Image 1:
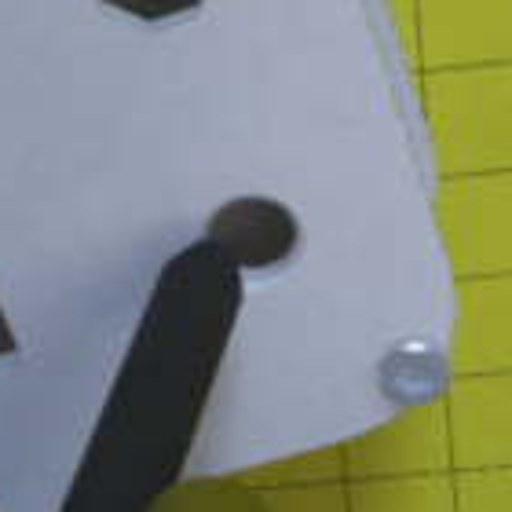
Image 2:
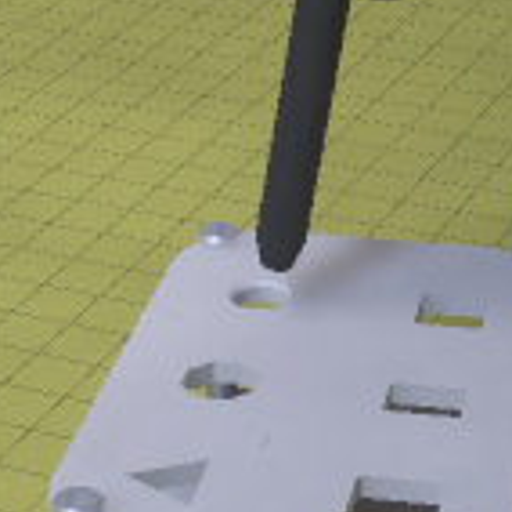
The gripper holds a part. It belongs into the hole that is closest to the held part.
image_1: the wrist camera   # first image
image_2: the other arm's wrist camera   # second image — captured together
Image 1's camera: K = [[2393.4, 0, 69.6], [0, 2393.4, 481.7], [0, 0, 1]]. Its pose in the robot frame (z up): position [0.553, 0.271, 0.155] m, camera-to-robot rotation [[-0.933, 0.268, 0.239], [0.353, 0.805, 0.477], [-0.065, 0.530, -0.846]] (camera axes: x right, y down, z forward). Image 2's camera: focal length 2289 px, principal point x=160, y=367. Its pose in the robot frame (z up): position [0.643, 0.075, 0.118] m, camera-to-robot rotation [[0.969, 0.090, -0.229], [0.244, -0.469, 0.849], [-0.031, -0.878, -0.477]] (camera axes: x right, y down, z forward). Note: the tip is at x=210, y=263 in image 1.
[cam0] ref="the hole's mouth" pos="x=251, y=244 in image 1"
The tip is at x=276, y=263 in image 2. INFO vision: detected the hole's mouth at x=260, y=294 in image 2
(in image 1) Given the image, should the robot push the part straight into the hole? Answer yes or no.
No. Tilt the part's rear end 10° to the right, pivoting on its tip. Move the part 3 mm to the right and 1 mm away from the viewer. Then guide it straight in.
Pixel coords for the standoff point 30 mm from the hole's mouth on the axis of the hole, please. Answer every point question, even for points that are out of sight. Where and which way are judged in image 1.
x=251, y=425
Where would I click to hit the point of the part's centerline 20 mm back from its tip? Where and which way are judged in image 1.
x=161, y=389
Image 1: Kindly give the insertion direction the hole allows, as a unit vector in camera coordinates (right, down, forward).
[0.06, -0.53, 0.85]
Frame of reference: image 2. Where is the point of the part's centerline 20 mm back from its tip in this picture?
x=299, y=133
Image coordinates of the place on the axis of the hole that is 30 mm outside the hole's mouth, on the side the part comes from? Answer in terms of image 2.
x=258, y=93
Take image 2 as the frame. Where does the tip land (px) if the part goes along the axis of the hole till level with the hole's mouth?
x=276, y=303
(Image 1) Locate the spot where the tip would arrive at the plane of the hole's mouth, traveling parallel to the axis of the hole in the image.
x=211, y=230
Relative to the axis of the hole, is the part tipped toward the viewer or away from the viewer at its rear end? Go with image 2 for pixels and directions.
toward
